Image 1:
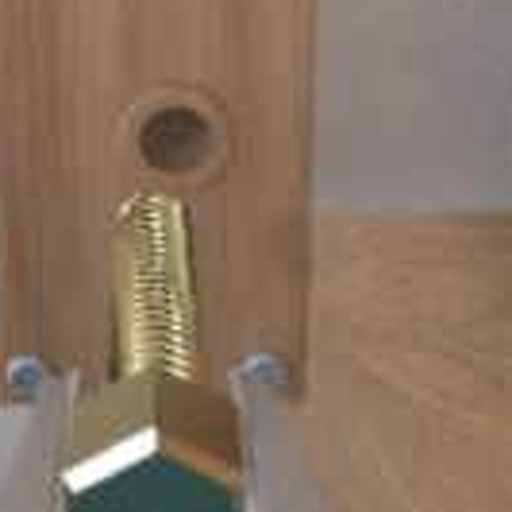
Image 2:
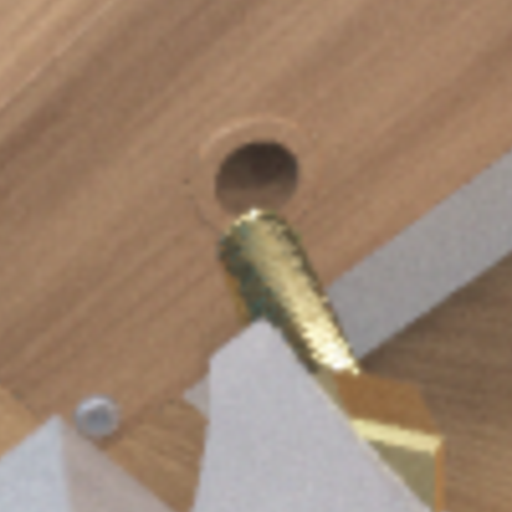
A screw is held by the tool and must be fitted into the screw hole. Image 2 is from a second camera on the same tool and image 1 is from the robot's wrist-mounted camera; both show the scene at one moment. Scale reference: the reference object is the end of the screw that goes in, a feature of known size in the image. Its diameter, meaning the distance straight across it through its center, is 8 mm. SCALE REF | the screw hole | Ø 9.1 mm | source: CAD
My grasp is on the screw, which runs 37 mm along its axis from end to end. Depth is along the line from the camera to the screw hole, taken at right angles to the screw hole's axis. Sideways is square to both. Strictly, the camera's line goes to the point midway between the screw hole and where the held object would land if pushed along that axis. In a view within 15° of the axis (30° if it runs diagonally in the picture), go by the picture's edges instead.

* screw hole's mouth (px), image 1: [175, 140]
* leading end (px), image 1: [155, 221]
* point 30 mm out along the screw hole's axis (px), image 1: [184, 297]
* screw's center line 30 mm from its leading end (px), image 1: [155, 445]
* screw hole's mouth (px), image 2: [257, 181]
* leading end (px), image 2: [257, 245]
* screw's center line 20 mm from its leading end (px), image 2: [304, 365]
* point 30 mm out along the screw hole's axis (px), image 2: [327, 339]
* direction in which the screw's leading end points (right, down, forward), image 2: [-0.03, -0.63, 0.78]
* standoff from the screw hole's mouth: 14.8 mm
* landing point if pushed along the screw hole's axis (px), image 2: [228, 175]
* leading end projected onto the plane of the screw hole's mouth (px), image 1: [154, 154]
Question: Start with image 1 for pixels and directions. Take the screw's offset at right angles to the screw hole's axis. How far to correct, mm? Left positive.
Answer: -2.6 mm
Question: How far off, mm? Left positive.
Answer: 2.6 mm
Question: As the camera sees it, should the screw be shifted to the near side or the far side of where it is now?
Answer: the near side
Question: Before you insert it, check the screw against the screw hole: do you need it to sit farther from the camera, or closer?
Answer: Closer
